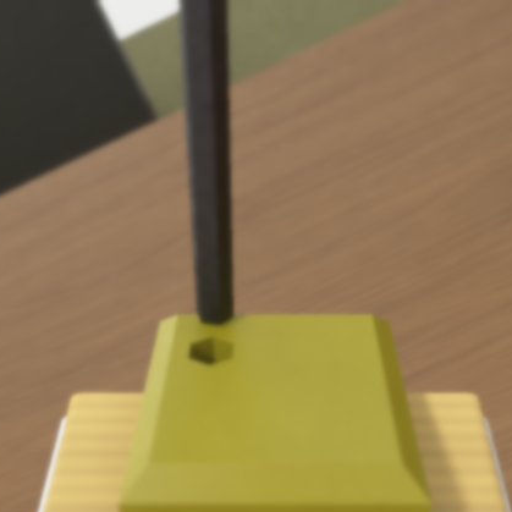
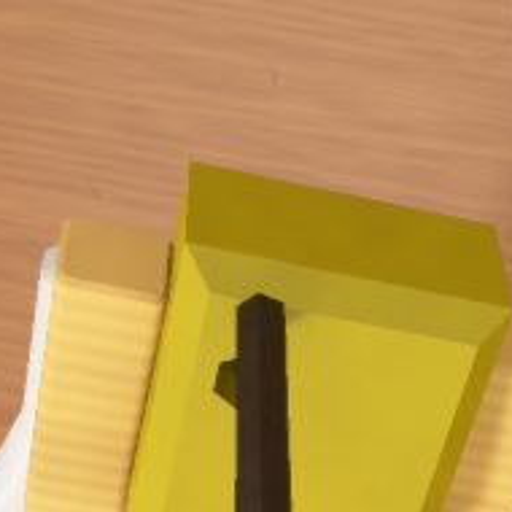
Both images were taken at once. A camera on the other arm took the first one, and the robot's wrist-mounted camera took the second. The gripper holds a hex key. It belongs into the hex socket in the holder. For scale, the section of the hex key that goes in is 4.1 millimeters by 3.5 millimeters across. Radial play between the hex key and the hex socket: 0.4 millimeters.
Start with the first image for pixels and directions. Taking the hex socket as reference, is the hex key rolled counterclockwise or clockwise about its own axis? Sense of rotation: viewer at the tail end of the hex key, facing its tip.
Counterclockwise
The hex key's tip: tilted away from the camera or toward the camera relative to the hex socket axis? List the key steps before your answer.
If it were straight, the hex key would be seen about 58° from end-on
It's seen about 54° from end-on
Its tail end leans 58 - 54 = 4° toward the camera, so its tip points away from the camera
Final answer: Away
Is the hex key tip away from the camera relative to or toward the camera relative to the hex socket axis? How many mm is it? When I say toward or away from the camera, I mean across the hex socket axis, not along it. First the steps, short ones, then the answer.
The first image: tip at [215, 316], hex socket at [211, 350]
The second image: tip at [260, 314], hex socket at [243, 382]
Let g be the gap along the axis, d the offset away from the first image's camera, and s the offset to the right in the first image
s ≈ 0.6 mm
In the first image it looks 3.5 mm out along the axis: 0.82 g + 0.57 d = 3.5
In the second image it looks -4.8 mm out along the axis: 0.51 g - 0.85 d + 0.09 s = -4.8
Solving: g = 0.2 mm, d = 5.8 mm
Final answer: Away, 5.8 mm
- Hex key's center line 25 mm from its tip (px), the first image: [205, 70]
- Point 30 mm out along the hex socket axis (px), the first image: [190, 16]
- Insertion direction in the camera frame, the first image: [0.00, 0.81, 0.59]
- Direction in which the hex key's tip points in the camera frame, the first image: [-0.02, 0.76, 0.65]
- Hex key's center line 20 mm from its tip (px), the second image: [263, 488]
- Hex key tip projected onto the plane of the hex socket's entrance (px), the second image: [260, 313]
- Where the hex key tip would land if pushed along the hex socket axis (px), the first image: [215, 318]
